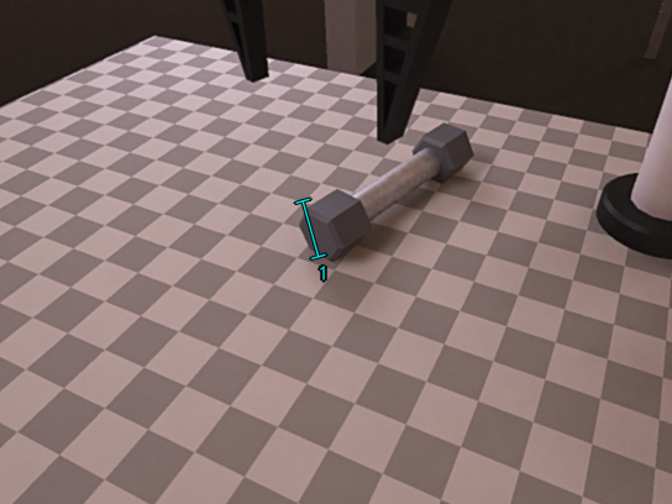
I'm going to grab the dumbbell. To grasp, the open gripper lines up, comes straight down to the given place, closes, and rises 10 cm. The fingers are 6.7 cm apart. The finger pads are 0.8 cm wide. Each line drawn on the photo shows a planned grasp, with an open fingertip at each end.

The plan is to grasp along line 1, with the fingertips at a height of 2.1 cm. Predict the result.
It slips out as the fingers close.
